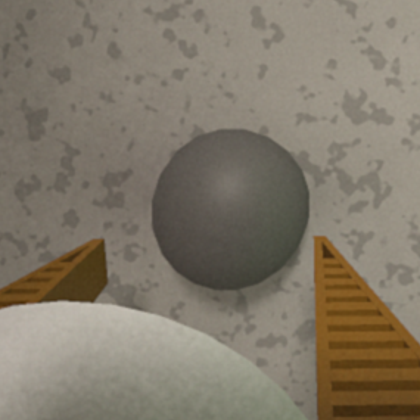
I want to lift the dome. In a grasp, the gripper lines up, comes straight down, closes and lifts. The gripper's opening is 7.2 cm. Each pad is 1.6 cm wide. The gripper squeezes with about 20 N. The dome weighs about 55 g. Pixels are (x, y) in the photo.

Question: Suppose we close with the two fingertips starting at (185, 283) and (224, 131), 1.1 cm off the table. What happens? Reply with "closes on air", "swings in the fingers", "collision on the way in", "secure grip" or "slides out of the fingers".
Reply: secure grip
